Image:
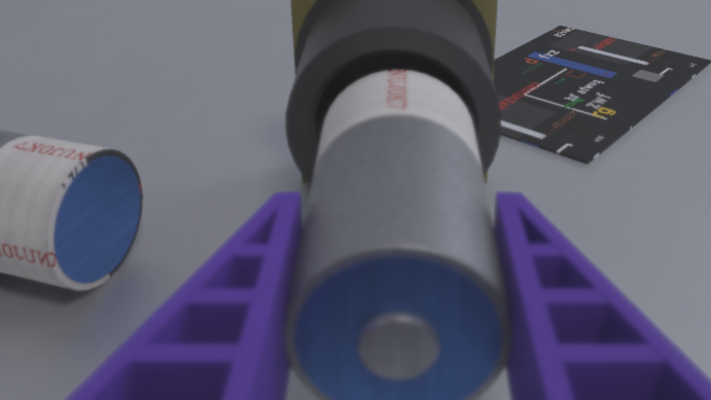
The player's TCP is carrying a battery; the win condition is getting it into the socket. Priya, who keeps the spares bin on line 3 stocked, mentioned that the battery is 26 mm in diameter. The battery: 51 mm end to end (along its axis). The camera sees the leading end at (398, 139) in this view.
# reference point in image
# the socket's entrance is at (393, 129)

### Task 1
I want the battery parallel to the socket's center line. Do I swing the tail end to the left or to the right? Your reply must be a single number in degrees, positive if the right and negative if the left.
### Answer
0
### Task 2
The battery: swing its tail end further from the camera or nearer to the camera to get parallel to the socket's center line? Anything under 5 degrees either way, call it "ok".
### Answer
ok
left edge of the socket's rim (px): (314, 128)
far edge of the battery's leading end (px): (397, 203)
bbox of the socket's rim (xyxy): [314, 55, 472, 196]
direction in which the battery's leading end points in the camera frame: [0.00, -0.43, 0.90]
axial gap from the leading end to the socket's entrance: 3.8 mm
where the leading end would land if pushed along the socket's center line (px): (398, 129)
